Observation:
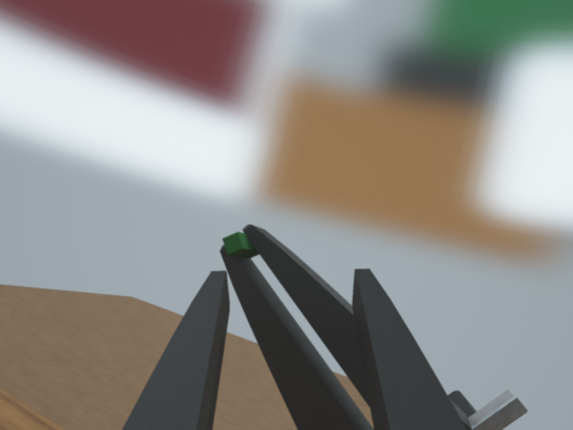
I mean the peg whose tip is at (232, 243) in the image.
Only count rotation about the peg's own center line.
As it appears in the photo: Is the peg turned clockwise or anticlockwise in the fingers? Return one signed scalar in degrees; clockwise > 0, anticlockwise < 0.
17

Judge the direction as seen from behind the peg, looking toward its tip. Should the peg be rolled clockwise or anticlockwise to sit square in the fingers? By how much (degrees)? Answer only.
clockwise, 17°

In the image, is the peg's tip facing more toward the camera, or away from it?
toward

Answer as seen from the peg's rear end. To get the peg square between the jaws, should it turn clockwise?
yes

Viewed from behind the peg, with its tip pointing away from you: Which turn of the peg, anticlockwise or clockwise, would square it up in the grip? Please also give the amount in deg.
clockwise, 17°
